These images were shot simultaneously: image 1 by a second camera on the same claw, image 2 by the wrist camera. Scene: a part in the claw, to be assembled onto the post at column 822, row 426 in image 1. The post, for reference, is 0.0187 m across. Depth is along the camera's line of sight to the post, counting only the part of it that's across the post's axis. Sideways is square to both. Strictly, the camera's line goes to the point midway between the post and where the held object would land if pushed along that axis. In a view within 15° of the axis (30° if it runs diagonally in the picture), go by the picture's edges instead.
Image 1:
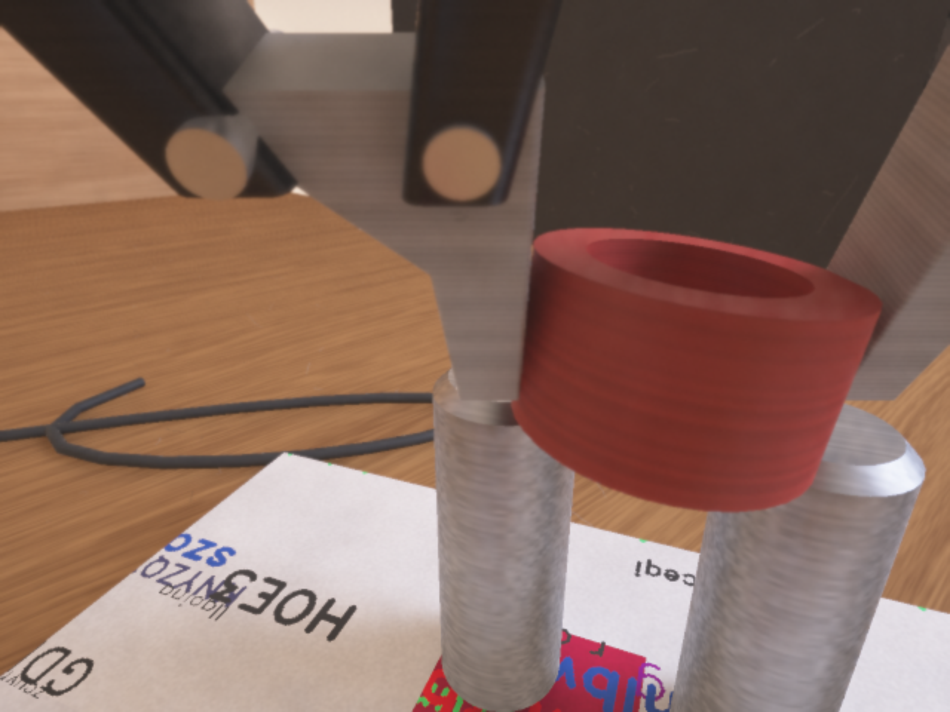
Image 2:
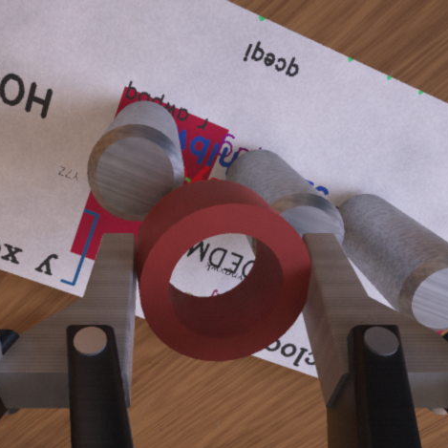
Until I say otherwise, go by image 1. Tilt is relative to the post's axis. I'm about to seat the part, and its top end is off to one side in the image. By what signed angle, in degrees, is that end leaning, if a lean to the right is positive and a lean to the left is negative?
5°
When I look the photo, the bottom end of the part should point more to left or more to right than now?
right
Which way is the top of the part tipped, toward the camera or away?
away
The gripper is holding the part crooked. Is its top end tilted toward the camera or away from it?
away
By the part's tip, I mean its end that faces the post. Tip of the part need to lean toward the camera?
No
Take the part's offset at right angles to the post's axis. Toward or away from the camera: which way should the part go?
Away from the camera
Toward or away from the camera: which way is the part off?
Toward the camera
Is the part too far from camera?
No
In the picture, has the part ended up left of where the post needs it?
Yes
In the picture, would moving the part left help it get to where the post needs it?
No
